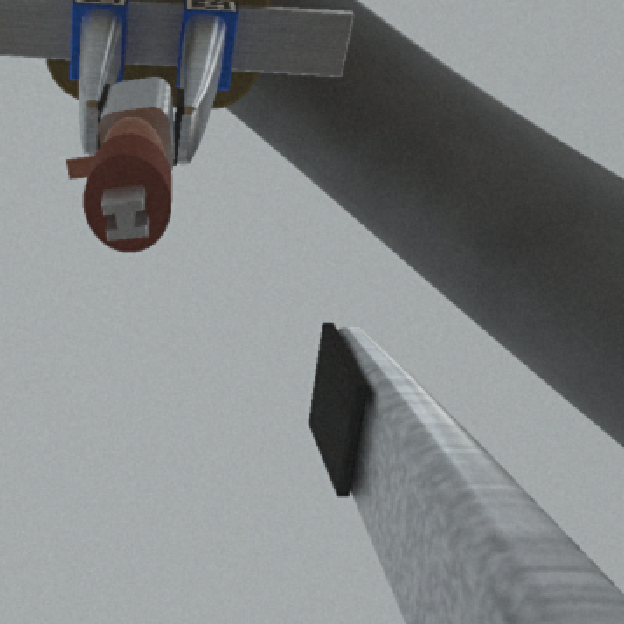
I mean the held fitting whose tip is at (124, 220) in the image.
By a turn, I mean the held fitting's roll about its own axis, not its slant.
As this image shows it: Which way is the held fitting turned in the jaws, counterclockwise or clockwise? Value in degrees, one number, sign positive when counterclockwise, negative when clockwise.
12

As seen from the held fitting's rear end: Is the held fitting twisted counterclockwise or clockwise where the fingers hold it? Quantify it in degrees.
12 deg clockwise
